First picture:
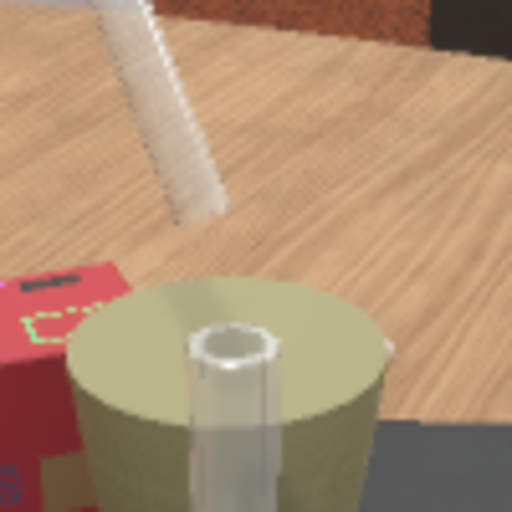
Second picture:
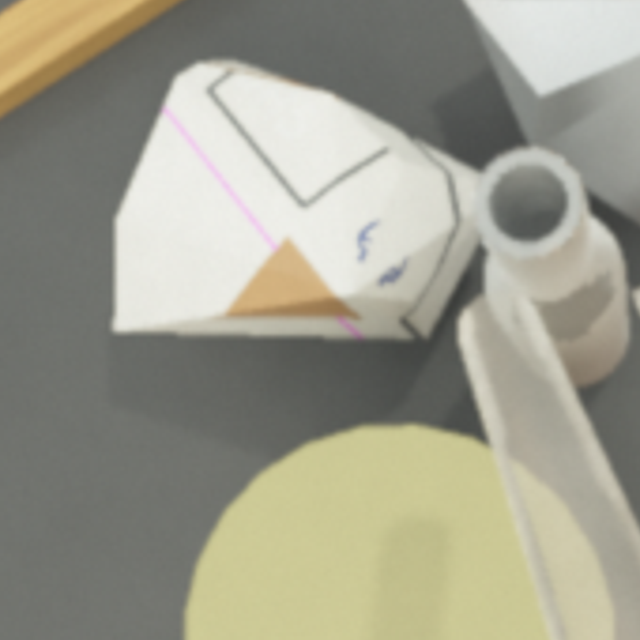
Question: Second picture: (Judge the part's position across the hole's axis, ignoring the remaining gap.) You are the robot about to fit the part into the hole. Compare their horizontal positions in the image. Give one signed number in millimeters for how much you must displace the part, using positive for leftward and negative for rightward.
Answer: -2.5 mm
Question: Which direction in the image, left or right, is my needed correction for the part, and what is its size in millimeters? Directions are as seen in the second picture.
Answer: Right, 2.5 mm
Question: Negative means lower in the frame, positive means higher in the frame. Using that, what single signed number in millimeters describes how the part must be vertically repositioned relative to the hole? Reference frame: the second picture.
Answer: +17.6 mm
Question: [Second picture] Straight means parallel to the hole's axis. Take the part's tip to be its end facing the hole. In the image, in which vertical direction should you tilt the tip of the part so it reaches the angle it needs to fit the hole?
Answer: Down
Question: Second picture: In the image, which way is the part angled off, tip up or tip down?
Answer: Tip up
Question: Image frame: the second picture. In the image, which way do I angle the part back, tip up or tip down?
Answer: Tip down
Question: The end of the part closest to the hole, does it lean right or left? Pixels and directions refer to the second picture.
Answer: It leans left.
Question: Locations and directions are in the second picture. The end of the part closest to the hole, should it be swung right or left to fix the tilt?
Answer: It should be swung right.
